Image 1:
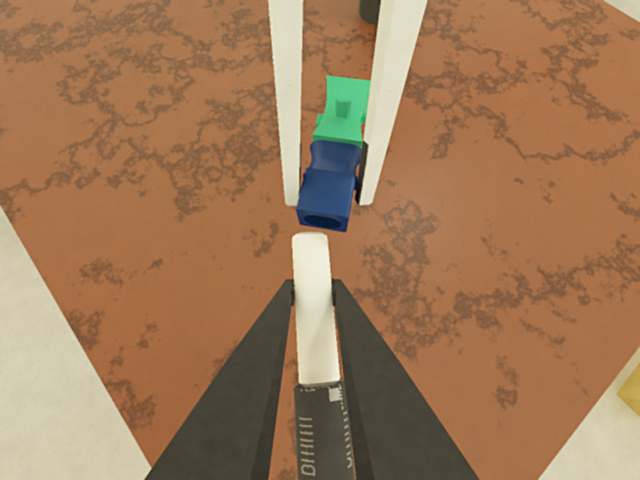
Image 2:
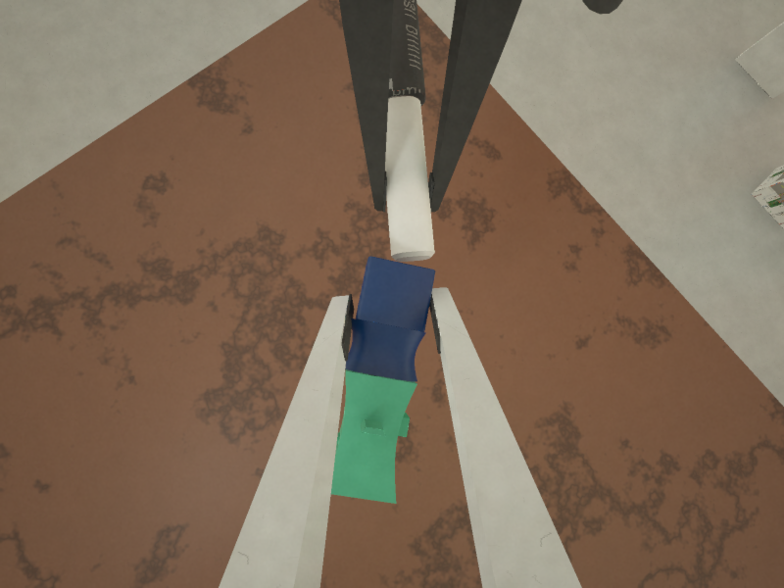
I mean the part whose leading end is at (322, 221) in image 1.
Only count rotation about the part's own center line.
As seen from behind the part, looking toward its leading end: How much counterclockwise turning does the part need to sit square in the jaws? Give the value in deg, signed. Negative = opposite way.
9
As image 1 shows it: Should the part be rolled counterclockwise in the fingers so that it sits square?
No
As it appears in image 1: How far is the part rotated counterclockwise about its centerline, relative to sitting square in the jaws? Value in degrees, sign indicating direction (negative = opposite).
9
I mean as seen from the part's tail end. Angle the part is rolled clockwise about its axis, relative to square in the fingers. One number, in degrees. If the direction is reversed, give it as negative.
9
